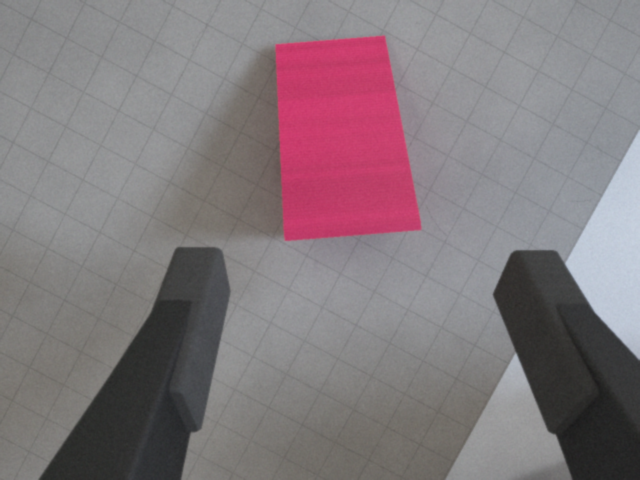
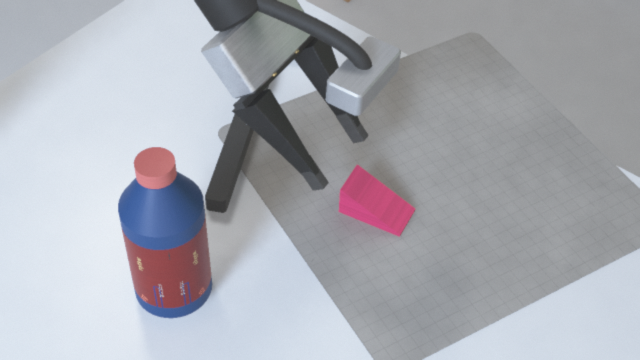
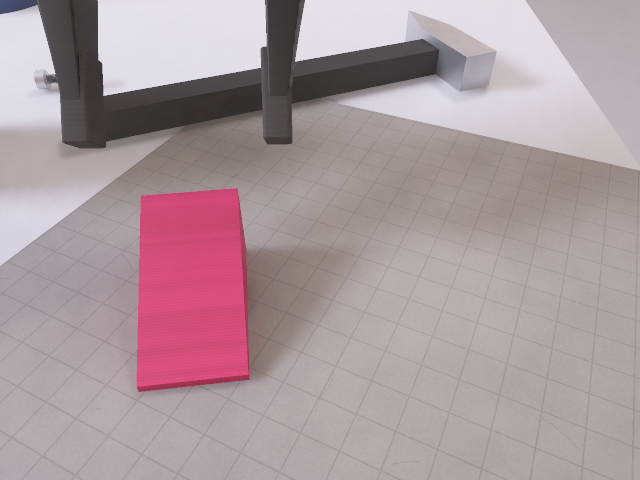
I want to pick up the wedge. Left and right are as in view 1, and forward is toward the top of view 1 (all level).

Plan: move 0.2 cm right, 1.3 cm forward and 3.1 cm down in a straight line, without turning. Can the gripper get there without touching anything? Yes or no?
Yes
